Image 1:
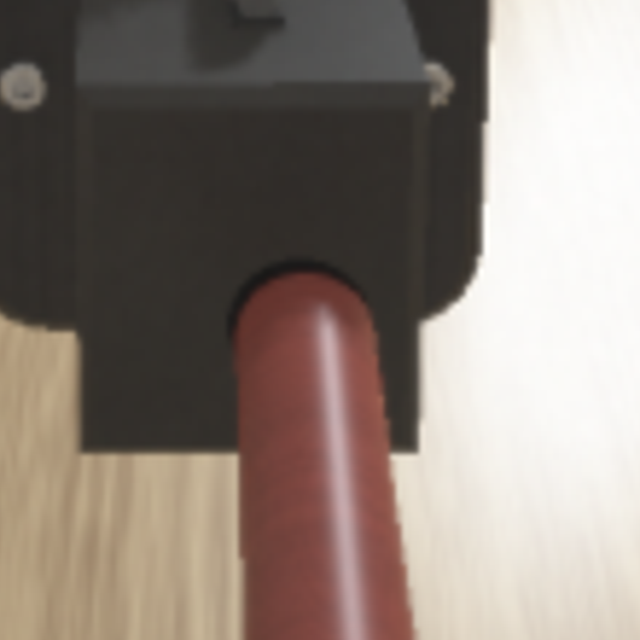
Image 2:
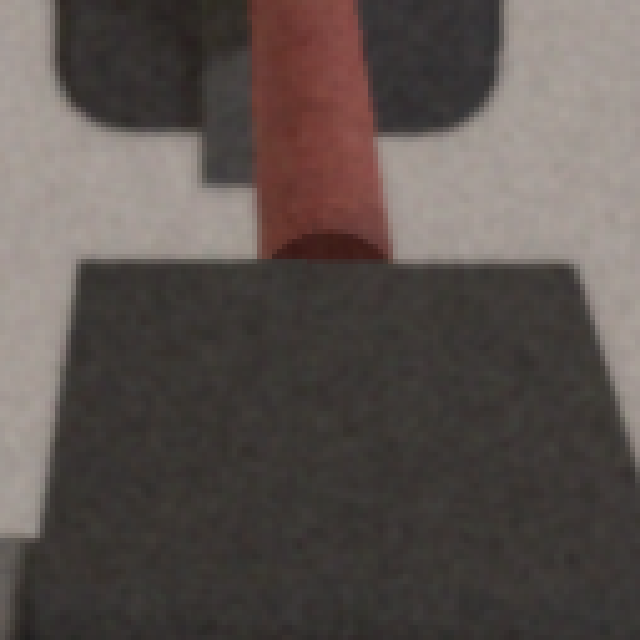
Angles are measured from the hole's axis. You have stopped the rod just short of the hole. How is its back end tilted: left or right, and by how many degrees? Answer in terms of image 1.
Left, 1.7°

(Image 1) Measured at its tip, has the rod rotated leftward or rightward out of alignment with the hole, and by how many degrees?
Rightward, 1.7°

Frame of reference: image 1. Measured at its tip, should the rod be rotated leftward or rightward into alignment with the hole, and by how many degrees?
Leftward, 1.7°

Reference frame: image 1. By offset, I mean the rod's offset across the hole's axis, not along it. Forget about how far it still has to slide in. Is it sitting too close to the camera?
Yes

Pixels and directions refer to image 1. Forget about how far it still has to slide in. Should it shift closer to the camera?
No
